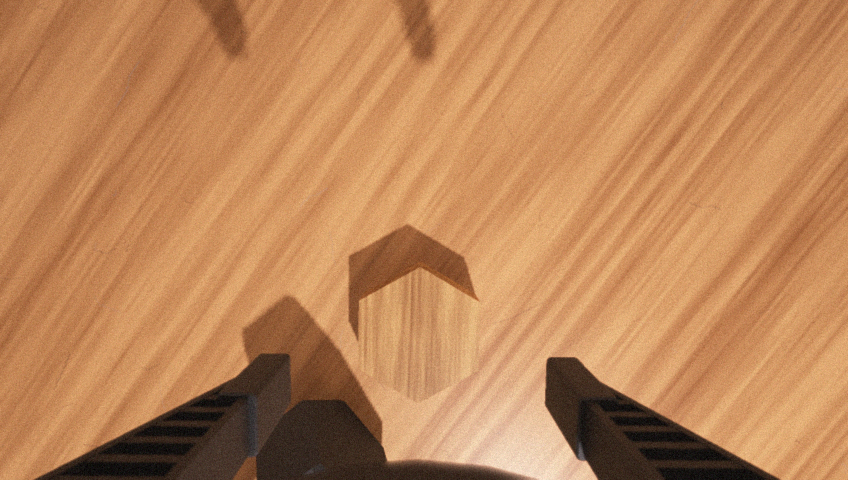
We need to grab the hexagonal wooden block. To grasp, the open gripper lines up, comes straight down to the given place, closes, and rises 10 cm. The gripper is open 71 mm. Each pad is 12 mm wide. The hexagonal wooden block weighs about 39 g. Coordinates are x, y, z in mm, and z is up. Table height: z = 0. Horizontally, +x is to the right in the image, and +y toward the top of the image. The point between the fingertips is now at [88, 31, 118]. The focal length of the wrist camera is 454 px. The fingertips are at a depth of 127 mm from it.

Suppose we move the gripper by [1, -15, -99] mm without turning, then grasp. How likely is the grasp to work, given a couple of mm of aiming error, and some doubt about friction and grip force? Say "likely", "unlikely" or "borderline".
borderline

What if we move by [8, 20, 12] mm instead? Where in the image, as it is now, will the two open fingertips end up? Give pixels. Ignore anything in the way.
[309, 321] and [593, 325]

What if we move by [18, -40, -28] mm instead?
[370, 458] and [573, 461]

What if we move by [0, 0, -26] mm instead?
[313, 348] and [523, 350]

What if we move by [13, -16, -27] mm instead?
[354, 394] and [561, 397]

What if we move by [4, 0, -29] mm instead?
[327, 345] and [533, 347]
